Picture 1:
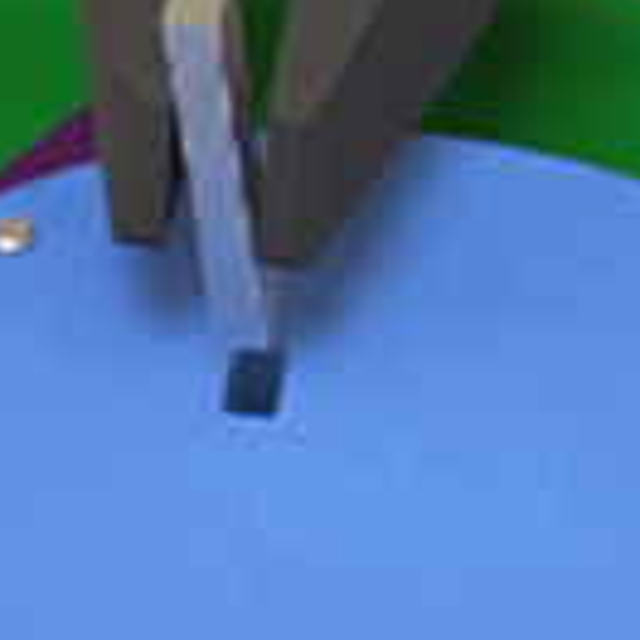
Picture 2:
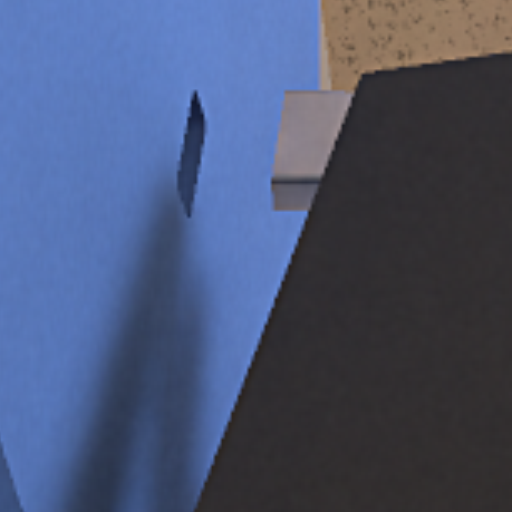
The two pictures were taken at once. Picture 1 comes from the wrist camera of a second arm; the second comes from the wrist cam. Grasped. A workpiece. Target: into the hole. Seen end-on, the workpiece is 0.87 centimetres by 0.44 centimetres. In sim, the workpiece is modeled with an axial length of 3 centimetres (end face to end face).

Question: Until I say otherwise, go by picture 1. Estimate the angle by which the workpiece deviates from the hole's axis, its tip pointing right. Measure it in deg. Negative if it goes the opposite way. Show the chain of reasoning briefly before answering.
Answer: Tip at (248, 317)
20 mm back along its center line: (215, 108)
If it were straight, that would be at (255, 112)
The difference has a component of 40.6 px left
At about 12.77 px/mm, that's 40.6 / 12.77 = 3.2 mm
Its back end leans asin(3.2 / 20) = 9° that way, so its tip points right
So: +9
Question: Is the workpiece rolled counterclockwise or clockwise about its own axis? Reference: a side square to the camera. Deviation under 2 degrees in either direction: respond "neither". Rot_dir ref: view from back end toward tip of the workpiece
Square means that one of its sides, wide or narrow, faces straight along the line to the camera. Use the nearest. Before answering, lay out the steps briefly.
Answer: Across its tip, its midline runs from (222, 318) to (274, 316)
Square to the camera, that would run from (222, 321) to (274, 312)
So it's rolled about 13° clockwise
So: Clockwise
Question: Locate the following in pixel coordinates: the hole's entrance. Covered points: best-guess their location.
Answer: (254, 381)
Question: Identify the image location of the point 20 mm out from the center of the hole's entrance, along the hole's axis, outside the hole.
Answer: (262, 184)
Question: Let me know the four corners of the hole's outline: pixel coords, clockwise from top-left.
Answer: (234, 344), (290, 350), (276, 419), (218, 413)
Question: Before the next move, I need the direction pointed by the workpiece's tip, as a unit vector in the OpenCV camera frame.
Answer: [0.14, 0.67, 0.73]
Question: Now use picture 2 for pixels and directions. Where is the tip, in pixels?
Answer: (279, 149)
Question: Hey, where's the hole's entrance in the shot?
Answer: (191, 152)
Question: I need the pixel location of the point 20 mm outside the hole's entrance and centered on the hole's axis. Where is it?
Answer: (446, 125)
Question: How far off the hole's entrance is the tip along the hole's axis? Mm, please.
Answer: 6.7 mm
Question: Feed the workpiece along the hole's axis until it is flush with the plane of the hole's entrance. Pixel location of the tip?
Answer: (194, 158)
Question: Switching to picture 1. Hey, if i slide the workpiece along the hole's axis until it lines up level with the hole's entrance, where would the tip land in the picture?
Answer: (245, 380)
